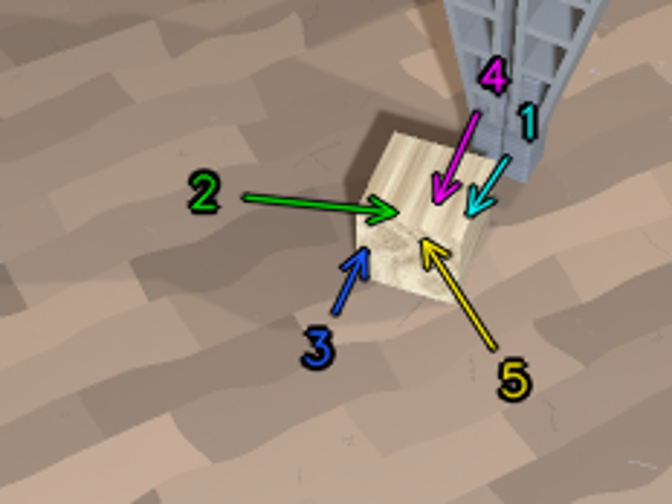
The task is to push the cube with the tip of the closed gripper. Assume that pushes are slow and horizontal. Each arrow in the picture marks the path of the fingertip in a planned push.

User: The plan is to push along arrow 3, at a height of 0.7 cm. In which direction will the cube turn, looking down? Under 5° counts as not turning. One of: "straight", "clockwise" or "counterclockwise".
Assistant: clockwise
